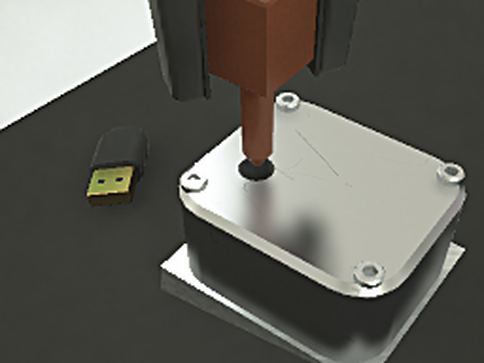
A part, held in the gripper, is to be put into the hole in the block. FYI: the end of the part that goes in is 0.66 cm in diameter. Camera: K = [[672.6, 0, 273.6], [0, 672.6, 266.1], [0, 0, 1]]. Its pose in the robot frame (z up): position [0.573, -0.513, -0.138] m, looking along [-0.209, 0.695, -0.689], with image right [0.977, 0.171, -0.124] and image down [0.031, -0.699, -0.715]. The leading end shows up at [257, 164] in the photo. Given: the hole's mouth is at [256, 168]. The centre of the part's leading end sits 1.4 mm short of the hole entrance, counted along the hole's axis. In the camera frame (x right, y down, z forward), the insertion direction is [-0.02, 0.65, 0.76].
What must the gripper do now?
It's lined up and straight, so guide it straight in.

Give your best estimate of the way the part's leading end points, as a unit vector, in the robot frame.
[-0.15, 0.08, -0.99]

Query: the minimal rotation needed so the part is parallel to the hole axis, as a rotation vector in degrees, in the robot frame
[0, 0, 0]

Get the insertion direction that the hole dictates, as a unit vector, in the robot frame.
[-0.16, 0.08, -0.98]

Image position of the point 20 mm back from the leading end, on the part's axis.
[257, 84]

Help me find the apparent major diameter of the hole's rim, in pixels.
37 px

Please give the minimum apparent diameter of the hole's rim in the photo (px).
25 px

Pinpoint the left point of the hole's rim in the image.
[237, 168]

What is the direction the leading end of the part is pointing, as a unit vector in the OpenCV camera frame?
[-0.01, 0.64, 0.76]

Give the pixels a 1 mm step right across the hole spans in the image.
4.6

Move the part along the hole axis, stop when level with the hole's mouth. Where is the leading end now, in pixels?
[257, 168]

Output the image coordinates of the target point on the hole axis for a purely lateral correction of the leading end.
[256, 163]
